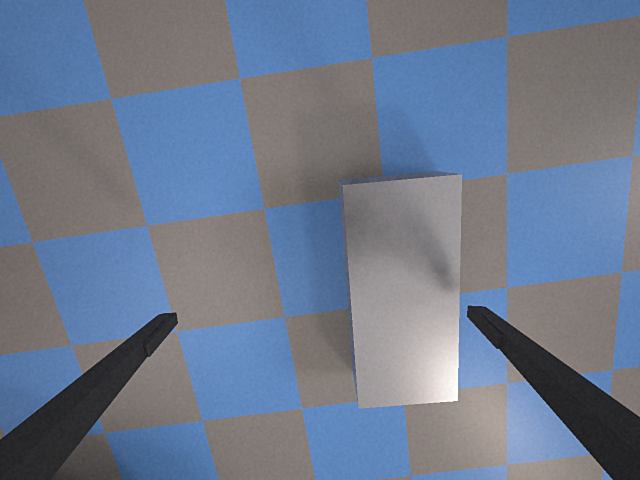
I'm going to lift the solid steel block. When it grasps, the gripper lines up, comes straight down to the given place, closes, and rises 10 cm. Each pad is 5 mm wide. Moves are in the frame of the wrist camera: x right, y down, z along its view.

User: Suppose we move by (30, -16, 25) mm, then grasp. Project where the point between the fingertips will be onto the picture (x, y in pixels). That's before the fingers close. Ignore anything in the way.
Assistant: (389, 264)

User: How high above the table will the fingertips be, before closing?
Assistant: 7 mm

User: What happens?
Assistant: It's held firmly, and lifts cleanly.
